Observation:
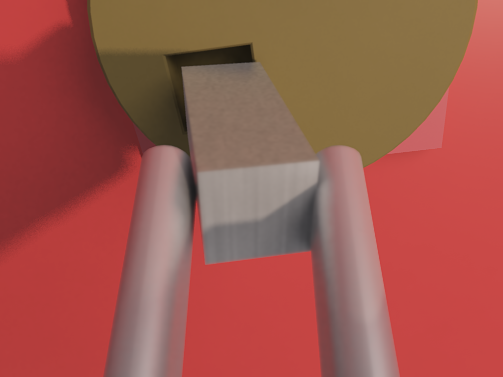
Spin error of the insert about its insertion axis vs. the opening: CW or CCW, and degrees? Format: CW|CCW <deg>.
CW 8
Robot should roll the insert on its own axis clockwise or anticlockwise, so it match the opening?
anticlockwise
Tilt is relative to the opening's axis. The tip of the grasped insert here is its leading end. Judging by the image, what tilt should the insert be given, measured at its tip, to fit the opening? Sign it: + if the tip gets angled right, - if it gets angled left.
10°
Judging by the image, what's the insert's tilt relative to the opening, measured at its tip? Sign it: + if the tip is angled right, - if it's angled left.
-10°
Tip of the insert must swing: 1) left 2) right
2
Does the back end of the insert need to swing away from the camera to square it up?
Yes
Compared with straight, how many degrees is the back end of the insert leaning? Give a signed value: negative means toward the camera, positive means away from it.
-3°
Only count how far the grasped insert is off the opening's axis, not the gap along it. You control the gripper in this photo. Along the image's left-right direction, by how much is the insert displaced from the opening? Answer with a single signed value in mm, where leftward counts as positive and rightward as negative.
-3 mm
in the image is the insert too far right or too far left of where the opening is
too far right
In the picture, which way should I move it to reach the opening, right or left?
left
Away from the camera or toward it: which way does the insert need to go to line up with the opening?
toward
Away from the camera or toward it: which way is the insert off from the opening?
away
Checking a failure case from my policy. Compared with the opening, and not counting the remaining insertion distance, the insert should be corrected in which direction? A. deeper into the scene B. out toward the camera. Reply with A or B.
B
